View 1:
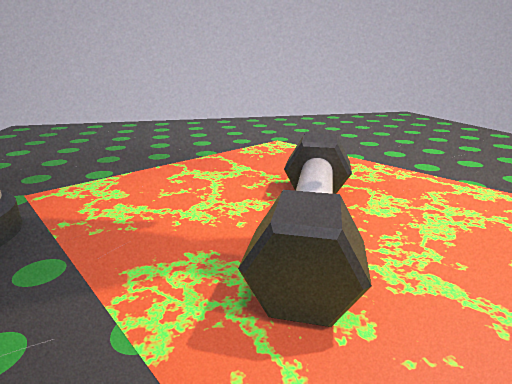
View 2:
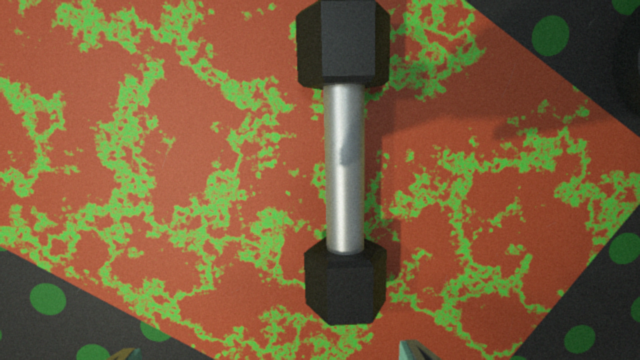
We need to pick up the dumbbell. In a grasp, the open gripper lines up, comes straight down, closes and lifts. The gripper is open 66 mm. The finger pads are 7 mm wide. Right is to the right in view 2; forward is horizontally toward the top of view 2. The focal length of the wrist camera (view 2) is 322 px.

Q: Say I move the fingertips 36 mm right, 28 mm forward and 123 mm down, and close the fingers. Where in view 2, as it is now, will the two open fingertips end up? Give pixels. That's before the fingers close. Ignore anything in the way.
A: (298, 173) and (403, 172)

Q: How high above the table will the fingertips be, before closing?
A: 22 mm

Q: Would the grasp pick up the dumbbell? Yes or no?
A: Yes
